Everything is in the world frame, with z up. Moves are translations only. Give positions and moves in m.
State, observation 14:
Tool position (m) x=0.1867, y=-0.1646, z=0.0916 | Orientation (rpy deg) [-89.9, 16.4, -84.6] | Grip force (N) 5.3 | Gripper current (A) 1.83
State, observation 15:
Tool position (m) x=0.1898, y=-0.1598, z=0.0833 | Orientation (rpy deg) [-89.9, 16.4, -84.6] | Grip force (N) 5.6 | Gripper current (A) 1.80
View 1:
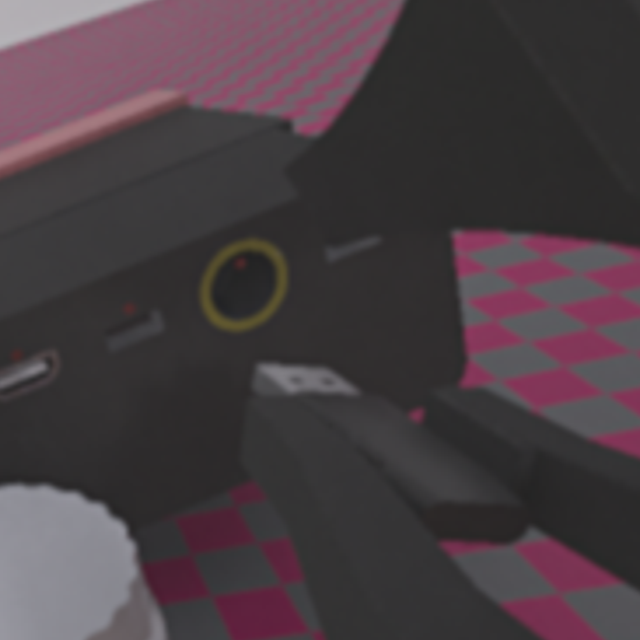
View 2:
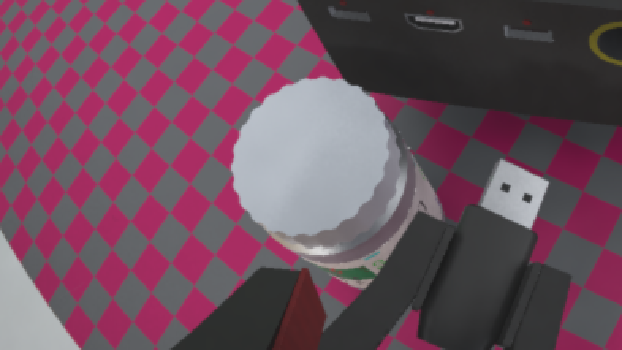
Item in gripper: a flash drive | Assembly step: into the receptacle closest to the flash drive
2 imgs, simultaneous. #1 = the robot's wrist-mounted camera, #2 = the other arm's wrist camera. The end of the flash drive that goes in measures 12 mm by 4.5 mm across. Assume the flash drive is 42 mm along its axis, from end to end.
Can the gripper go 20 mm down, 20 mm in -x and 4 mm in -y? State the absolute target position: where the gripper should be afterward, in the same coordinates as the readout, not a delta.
x=0.1698, y=-0.1638, z=0.0633
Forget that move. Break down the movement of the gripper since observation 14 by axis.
x=0.0031, y=0.0048, z=-0.0083
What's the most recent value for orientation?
[-89.9, 16.4, -84.6]
